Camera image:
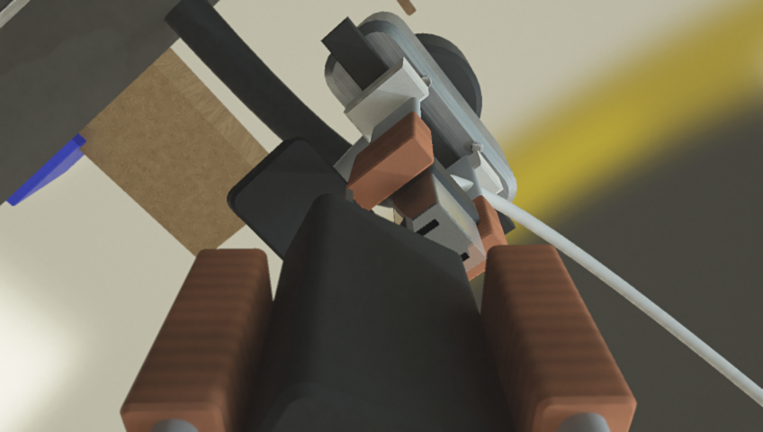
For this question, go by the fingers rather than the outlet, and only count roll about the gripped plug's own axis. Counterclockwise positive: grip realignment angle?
+29.2°
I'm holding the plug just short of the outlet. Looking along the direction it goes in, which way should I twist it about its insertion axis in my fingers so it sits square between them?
Counterclockwise
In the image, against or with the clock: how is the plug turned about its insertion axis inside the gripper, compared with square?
with the clock
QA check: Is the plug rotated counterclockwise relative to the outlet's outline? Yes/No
Yes
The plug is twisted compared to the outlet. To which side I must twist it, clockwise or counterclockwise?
Clockwise
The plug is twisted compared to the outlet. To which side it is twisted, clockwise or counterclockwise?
Counterclockwise
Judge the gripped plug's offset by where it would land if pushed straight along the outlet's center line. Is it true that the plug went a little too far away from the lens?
No
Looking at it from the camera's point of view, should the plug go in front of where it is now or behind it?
behind
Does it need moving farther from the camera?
Yes.
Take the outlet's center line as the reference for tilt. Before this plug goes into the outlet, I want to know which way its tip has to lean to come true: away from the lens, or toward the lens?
Toward the lens
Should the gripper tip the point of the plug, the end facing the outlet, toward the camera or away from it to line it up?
Toward the camera
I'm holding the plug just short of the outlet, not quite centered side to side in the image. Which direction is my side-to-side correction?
Rightward.
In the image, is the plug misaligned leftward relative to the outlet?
Yes
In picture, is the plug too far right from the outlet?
No
